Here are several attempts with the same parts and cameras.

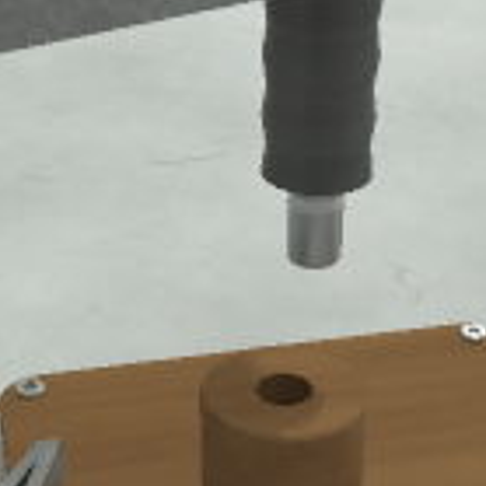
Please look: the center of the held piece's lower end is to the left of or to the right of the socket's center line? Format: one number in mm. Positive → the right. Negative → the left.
3.0
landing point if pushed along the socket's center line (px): (308, 404)
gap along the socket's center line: 20.4 mm

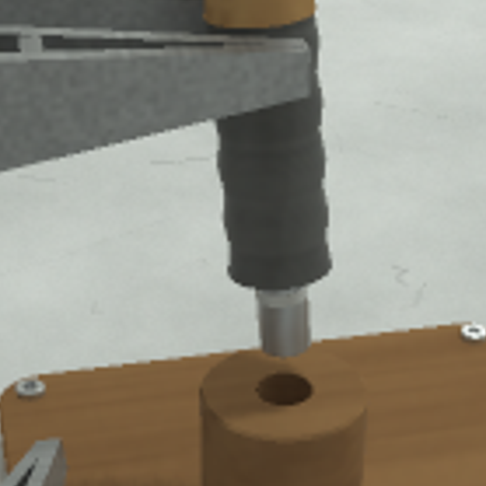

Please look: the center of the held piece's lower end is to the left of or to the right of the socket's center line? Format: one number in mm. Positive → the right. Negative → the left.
0.1
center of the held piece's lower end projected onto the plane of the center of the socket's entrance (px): (284, 390)
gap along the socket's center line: 6.6 mm

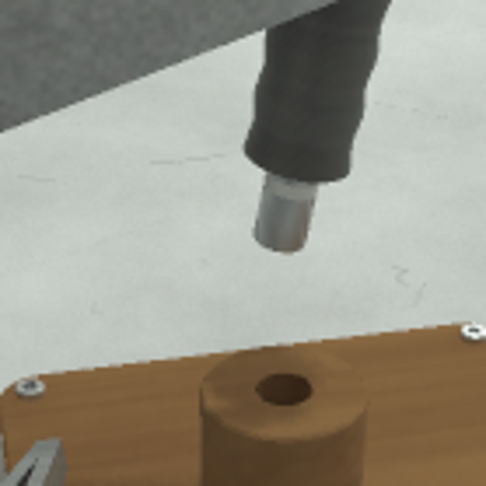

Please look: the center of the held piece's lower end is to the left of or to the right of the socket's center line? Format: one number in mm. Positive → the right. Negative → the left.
-1.0
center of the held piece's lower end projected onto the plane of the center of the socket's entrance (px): (276, 383)
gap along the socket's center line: 19.9 mm

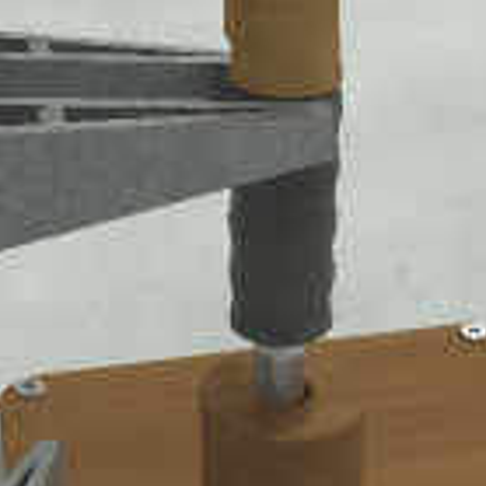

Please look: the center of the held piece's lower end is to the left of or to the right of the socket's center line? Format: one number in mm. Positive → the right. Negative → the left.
-0.6
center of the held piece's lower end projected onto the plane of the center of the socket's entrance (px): (279, 405)
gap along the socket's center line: 2.0 mm

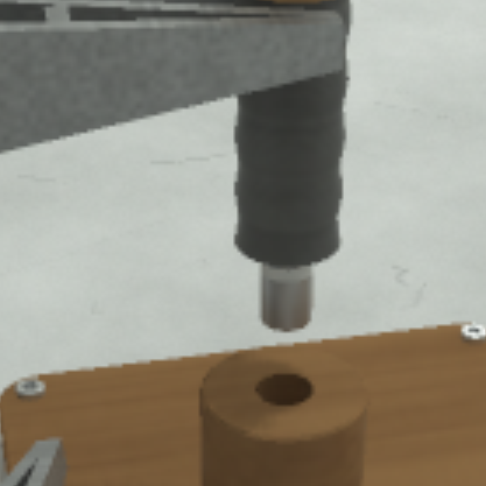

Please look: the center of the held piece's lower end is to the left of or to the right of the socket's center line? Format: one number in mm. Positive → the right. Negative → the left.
0.0
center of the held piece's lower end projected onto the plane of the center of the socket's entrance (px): (284, 388)
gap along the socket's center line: 10.2 mm

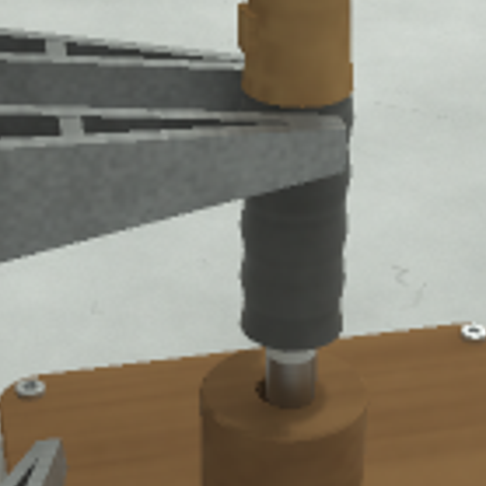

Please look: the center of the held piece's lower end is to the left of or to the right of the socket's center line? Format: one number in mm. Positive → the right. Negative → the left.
0.7
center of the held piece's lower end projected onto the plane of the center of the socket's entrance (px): (289, 396)
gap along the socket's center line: 0.1 mm

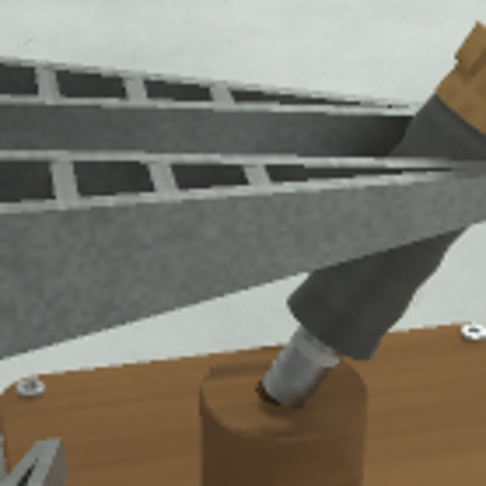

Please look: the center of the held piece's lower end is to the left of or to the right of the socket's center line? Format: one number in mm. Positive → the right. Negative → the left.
-0.1
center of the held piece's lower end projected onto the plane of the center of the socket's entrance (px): (282, 405)
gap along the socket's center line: 1.7 mm

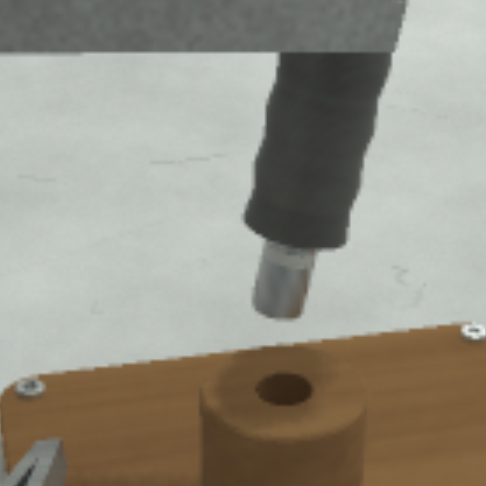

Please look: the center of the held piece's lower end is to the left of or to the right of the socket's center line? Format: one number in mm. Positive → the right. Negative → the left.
-1.1
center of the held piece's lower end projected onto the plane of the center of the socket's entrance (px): (274, 394)
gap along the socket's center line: 12.3 mm
